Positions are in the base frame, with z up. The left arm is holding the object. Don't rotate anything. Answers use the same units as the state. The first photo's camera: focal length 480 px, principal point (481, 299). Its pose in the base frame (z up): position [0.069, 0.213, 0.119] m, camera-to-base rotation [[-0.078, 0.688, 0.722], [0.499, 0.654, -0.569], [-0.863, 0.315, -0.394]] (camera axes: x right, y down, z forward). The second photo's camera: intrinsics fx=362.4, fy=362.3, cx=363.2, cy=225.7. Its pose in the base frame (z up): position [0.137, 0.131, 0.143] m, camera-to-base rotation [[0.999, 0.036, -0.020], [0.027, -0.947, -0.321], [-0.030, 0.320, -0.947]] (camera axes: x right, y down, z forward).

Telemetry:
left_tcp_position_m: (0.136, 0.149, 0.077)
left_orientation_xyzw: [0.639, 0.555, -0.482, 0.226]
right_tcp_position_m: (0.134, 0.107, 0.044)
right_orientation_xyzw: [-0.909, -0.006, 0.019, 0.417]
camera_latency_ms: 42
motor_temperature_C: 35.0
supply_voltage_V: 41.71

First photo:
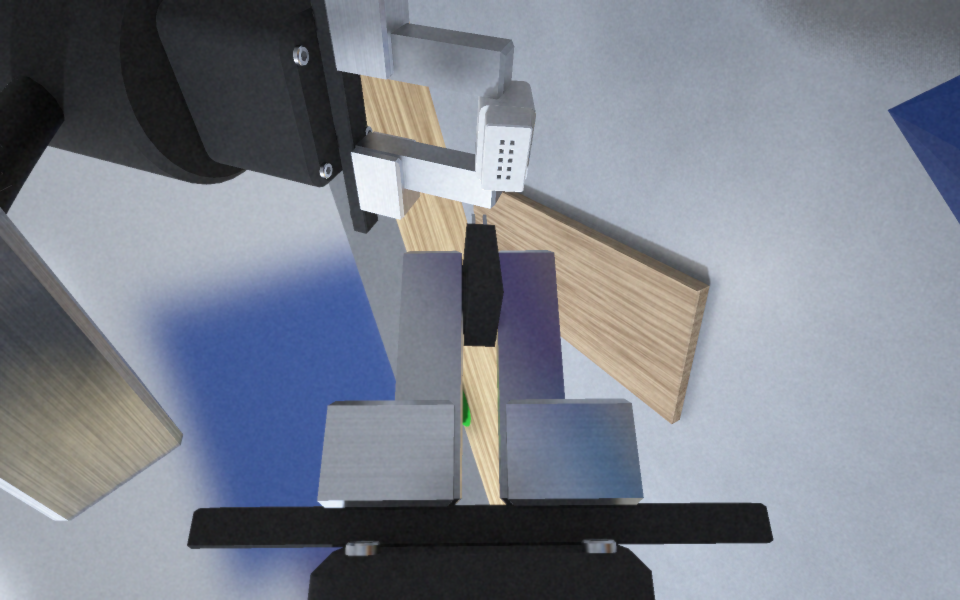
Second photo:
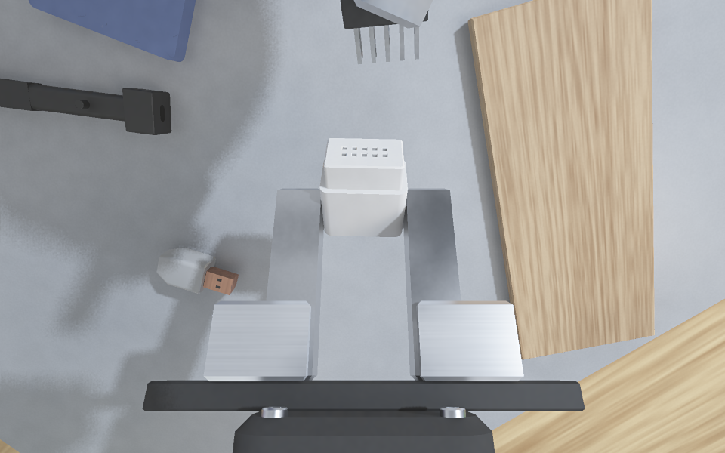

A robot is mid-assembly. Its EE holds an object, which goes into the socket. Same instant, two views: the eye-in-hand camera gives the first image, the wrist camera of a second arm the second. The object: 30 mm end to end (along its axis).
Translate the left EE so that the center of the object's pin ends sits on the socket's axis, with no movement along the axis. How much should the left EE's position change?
(-0.004, 0.004, -0.006)

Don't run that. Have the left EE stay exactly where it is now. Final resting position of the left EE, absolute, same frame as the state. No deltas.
(0.136, 0.149, 0.077)
